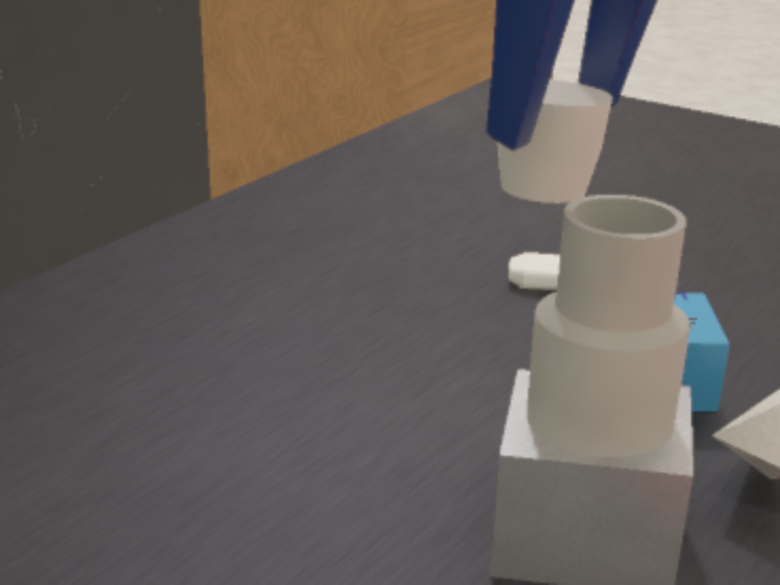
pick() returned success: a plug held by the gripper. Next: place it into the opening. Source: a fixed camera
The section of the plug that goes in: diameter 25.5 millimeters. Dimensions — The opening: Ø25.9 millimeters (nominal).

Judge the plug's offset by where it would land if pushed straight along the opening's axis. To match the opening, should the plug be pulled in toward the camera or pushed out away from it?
Pushed out
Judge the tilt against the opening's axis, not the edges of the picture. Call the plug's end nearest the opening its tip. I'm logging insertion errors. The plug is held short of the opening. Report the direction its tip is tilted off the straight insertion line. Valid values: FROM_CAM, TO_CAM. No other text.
TO_CAM
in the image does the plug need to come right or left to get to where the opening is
right
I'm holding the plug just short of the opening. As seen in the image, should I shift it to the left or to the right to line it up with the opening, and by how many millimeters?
To the right, 20.8 mm
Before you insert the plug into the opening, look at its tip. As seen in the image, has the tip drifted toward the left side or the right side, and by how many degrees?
The left side, 2 degrees
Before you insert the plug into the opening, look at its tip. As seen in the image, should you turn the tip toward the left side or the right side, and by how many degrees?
The right side, 2 degrees
